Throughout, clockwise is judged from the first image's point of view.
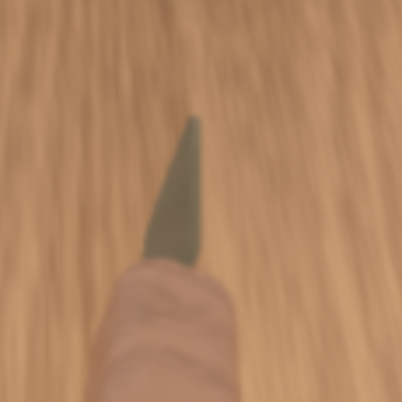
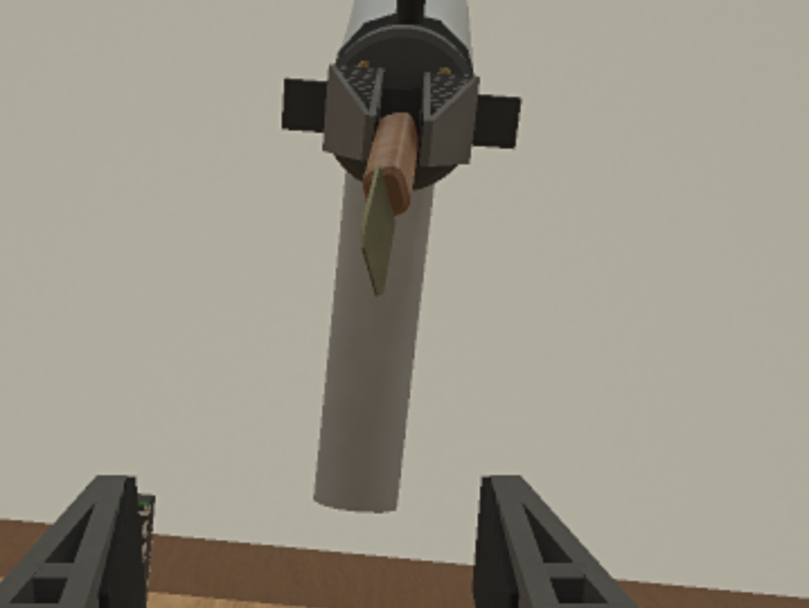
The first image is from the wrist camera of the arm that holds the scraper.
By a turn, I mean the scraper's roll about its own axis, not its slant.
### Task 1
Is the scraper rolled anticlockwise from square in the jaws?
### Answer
No
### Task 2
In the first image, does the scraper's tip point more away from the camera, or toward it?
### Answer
Away
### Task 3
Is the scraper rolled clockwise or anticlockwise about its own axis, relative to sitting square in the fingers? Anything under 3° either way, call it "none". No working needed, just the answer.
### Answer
Clockwise
